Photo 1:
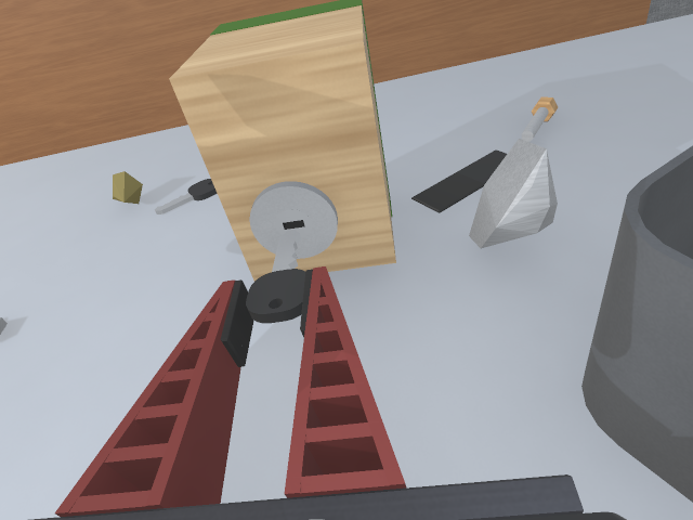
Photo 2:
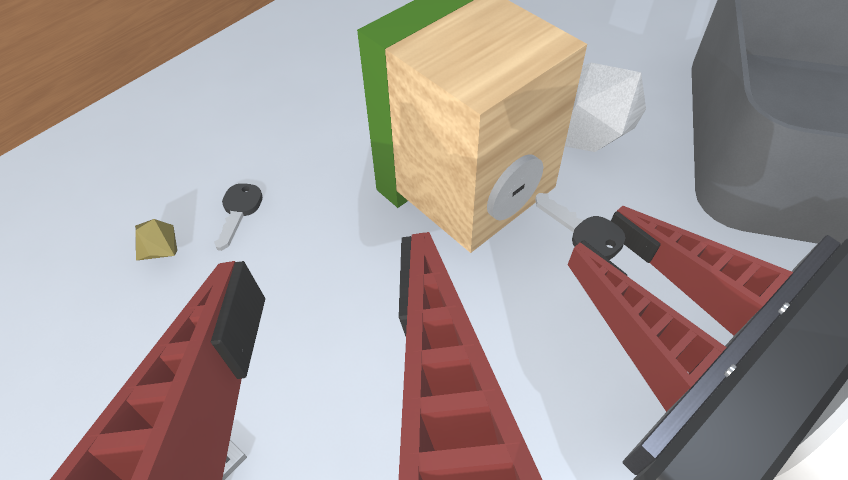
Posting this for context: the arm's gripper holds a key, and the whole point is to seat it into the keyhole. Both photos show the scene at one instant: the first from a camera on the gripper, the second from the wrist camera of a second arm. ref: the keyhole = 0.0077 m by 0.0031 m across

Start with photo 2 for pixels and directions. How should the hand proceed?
Move the key 2.7 mm toward the bottom of the picture and 1.5 mm further from the camera. Then push it straight in.
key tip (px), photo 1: (292, 233)
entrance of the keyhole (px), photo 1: (293, 224)
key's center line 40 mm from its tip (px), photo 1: (276, 315)
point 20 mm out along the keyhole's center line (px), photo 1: (287, 259)
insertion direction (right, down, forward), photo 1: [0.00, -0.64, 0.77]
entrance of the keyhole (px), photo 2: (518, 190)
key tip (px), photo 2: (537, 196)
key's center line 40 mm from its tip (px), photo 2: (615, 250)
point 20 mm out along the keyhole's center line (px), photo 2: (554, 216)
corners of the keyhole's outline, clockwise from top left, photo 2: (512, 192), (524, 183), (524, 188), (512, 197)
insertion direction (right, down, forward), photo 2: [-0.67, -0.58, 0.46]
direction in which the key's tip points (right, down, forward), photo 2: [-0.68, -0.56, 0.48]
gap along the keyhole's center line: 9.2 mm
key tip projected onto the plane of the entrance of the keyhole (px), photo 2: (521, 184)
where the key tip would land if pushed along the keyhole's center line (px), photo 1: (295, 217)
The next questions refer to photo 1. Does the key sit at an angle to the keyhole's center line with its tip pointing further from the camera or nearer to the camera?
further
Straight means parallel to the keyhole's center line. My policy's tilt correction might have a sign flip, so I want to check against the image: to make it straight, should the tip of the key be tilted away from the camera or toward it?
The tip should be tilted toward the camera.
